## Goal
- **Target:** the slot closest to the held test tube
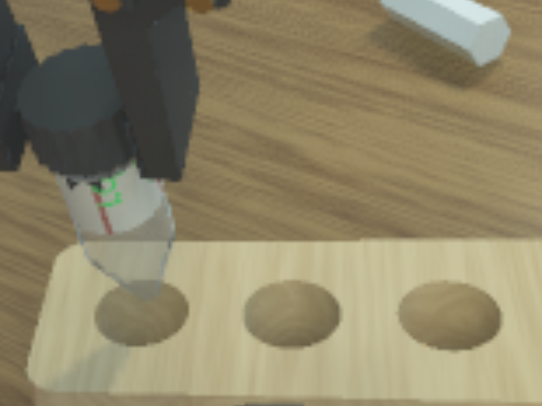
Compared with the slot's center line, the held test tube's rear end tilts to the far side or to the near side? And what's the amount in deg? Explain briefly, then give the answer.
Leading end at (147,291)
50 mm back along its center line: (93,131)
If it were straight, that would be at (119,107)
The difference has a component of 16.6 px to the near side
At about 2.75 px/mm, that's 16.6 / 2.75 = 6.0 mm
Its rear end leans asin(6.0 / 50) = 7° that way, so its leading end points to the far side
Final answer: Near side, 7°
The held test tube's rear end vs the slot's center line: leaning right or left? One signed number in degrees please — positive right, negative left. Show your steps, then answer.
Leading end at (147,291)
50 mm back along its center line: (93,131)
If it were straight, that would be at (119,107)
The difference has a component of 29.8 px left
At about 4.92 px/mm, that's 29.8 / 4.92 = 6.1 mm
Its rear end leans asin(6.1 / 50) = 7° that way, so its leading end points right
Final answer: -7
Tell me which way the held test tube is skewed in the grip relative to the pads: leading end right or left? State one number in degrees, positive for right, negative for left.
+4
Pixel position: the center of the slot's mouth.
(141,312)
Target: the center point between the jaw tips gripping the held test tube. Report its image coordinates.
(91,127)
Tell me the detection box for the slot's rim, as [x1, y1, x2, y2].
[94, 280, 188, 346]
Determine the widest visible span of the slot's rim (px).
95 px
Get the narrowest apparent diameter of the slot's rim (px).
65 px
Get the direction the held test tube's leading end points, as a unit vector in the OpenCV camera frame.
[0.25, 0.76, 0.59]
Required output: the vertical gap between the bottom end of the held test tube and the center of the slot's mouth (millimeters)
6.2 mm
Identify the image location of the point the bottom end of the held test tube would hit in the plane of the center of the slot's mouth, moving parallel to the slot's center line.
(150,312)
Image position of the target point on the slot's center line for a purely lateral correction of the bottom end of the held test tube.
(138,291)
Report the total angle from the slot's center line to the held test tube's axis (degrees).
10°
